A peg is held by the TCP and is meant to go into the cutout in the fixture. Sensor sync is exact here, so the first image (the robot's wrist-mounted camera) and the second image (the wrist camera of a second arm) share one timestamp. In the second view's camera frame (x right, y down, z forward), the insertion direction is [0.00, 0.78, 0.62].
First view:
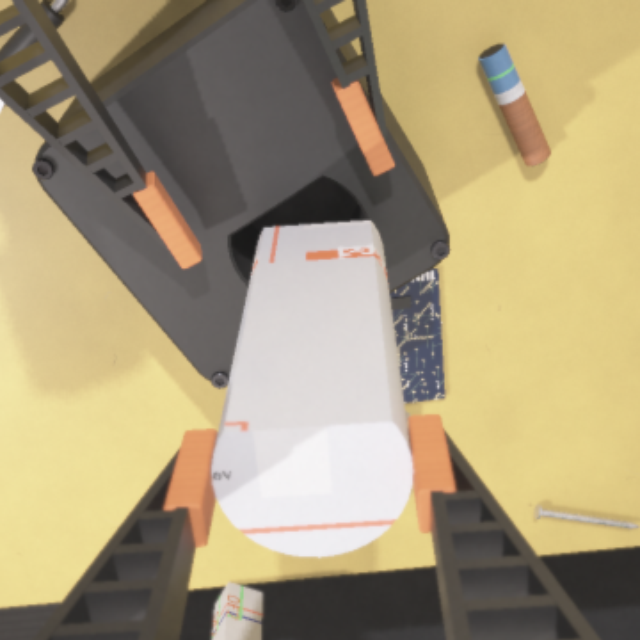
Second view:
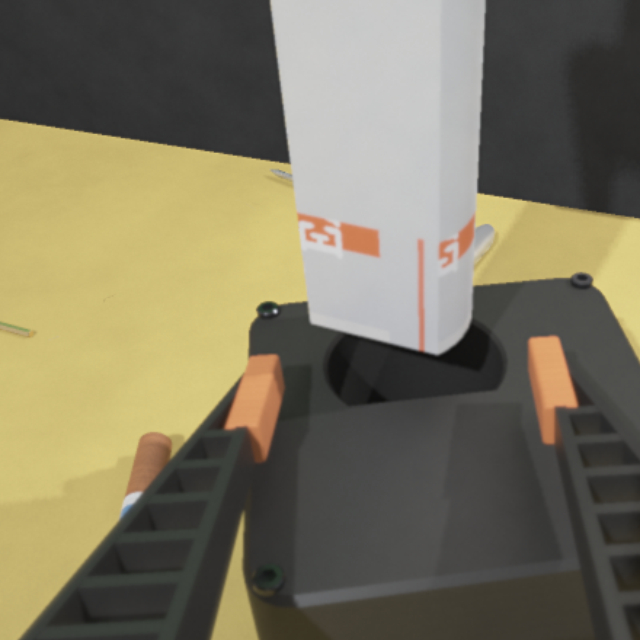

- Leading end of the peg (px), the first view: (320, 259)
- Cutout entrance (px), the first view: (300, 243)
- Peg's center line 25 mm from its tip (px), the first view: (319, 289)
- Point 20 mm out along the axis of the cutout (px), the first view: (301, 268)
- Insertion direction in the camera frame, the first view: [-0.06, -0.55, 0.83]
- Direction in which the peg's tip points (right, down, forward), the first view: [-0.02, -0.50, 0.87]
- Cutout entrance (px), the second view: (415, 359)
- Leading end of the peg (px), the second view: (391, 309)
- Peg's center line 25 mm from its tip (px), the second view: (387, 225)
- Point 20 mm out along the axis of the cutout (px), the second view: (413, 295)
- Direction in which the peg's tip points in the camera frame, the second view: [-0.01, 0.73, 0.68]
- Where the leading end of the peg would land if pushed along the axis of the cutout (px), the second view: (393, 355)
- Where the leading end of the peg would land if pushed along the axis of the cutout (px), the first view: (319, 241)

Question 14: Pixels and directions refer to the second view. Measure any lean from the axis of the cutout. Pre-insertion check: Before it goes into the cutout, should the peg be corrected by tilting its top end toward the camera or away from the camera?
Its top end should be tilted 4° away from the camera.

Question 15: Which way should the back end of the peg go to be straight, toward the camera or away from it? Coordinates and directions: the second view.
Away from the camera, by 4°.

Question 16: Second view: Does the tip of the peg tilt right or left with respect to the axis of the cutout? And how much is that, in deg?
0°

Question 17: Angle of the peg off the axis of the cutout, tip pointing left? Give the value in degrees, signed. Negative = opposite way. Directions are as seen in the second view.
0

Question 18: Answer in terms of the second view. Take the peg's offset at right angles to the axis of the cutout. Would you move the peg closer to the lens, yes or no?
Yes

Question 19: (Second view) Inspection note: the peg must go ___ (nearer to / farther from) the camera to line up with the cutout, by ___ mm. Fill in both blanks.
Nearer to, 2.2 mm

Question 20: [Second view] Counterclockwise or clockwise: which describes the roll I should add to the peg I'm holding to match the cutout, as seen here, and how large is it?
Counterclockwise, 28°.

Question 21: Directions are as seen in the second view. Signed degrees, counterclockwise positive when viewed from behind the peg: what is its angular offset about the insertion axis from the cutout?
-28

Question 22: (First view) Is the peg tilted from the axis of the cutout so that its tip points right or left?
Right

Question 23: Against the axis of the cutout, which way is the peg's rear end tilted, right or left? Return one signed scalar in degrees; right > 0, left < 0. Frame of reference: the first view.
-2
